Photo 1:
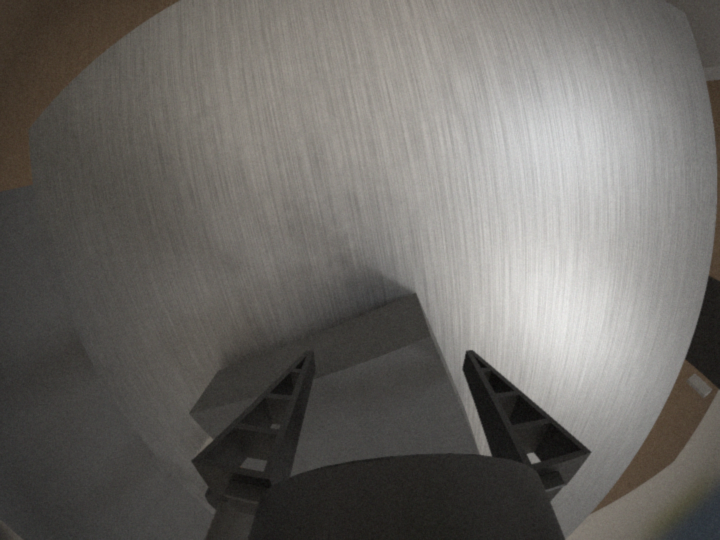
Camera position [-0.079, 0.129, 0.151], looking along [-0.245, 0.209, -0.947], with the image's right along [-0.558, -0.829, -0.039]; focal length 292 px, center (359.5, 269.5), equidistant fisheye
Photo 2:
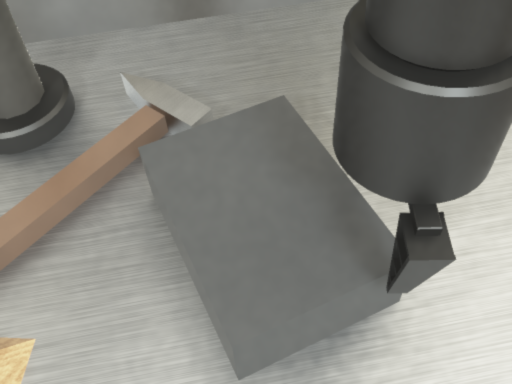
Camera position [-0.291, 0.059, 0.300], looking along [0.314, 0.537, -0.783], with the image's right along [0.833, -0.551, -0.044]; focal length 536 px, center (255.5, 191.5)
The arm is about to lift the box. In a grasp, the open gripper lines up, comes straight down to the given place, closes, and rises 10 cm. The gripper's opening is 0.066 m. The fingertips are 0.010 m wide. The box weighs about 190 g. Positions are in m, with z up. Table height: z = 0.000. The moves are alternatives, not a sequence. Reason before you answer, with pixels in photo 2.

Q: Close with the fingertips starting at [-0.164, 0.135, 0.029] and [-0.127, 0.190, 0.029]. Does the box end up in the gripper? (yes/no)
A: Open fingertips: [395, 305] and [378, 208]
Their height above the table: 0.029 m
Way in: clear.
The fingers overlap it by 0.019 m from their tips.
They meet a corner or a slope.
That's too steep for friction to hold.
Answer: no

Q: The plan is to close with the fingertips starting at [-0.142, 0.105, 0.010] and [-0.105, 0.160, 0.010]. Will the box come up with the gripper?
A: Open fingertips: [456, 339] and [432, 239]
Their height above the table: 0.010 m
Way in: clear.
Between the pads: nothing. They close 0.020 m to the side of it.
Answer: No.
